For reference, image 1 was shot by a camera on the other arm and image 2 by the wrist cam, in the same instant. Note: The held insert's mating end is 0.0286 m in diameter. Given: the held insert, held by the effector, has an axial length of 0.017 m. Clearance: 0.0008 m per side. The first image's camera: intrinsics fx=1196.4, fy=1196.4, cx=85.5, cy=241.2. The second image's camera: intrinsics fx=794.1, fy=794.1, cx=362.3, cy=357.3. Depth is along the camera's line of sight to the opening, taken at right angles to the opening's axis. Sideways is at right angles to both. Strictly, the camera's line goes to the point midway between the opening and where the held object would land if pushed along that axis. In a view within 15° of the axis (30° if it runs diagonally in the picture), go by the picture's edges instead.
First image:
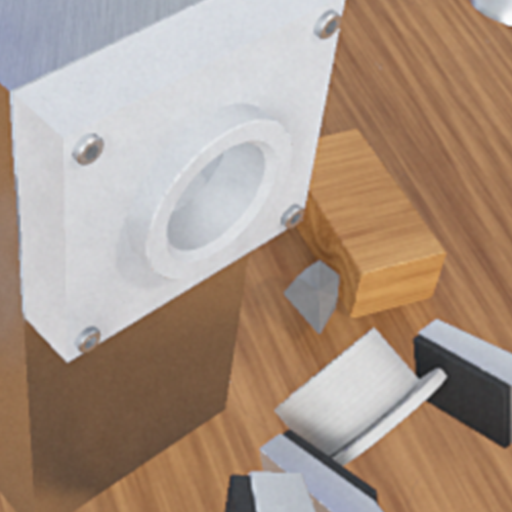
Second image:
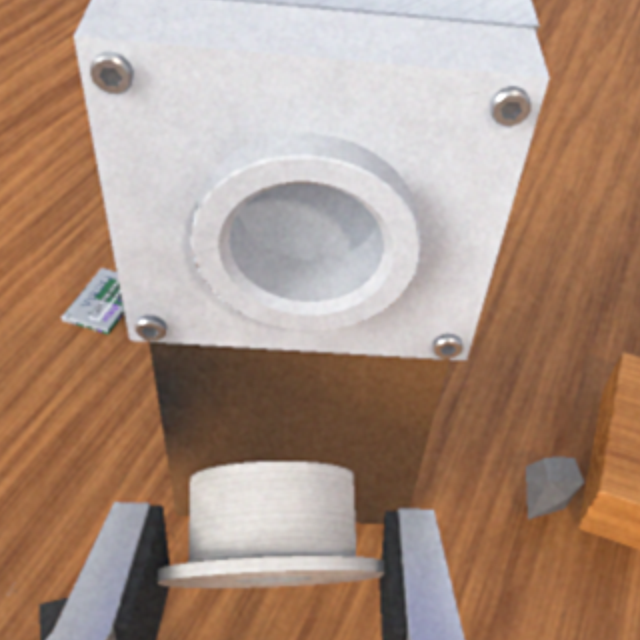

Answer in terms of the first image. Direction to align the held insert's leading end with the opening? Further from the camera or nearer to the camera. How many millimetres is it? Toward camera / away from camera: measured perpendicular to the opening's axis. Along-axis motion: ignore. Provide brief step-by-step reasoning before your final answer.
The first image: leading end at [323, 369], opening at [222, 202]
The second image: leading end at [272, 478], opening at [306, 253]
Let g be the gap along the axis, d the offset away from the first image's camera, and s the offset downward in the first image
s ≈ 13.2 mm
In the first image it looks 41.1 mm out along the axis: 0.87 g + 0.48 d - 0.01 s = 41.1
In the second image it looks -3.4 mm across the axis (right is positive): 0.57 d - 0.82 s = -3.4
Solving: g = 40.2 mm, d = 13.0 mm
Answer: Nearer, 13.0 mm
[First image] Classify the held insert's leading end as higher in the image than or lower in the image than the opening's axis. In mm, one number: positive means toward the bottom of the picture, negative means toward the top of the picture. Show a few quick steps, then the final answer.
Leading end at [323, 369], opening at [222, 202]
Gap along the axis ≈ 40.0 mm
Pushed straight in, it lands at [204, 262]
Its miss has a component of 56.3 px toward the bottom of the picture
Scale that way ≈ 4.27 px/mm
Offset = 56.3 / 4.27 = 13.2 mm
Answer: 13.2
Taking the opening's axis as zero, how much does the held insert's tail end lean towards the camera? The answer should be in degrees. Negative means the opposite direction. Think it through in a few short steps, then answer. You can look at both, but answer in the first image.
If it were straight, the held insert would be seen about 70° from end-on
It's seen about 91° from end-on
Its tail end leans 91 - 70 = 21° further from the camera, so its leading end points nearer to the camera
Answer: -21
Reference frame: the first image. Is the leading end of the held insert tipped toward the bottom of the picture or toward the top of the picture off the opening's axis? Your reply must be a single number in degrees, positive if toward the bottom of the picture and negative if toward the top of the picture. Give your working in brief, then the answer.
Leading end at [323, 369]
10 mm back along its center line: [353, 404]
If it were straight, that would be at [356, 398]
The difference has a component of 6.7 px toward the bottom of the picture
At about 4.58 px/mm, that's 6.7 / 4.58 = 1.5 mm
Its tail end leans asin(1.5 / 10) = 9° that way, so its leading end points toward the top of the picture
Answer: -9
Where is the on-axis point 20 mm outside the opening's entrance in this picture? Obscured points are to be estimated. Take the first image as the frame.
[282, 254]
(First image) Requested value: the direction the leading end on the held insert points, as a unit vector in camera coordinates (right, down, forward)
[-0.62, -0.76, 0.19]
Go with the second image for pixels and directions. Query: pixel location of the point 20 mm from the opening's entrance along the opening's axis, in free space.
[301, 328]
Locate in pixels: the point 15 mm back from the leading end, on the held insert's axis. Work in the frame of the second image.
[273, 565]
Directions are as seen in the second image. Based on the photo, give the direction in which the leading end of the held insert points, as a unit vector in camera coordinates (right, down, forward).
[-0.05, -0.94, 0.33]
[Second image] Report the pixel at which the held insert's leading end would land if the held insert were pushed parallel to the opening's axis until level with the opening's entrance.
[286, 317]
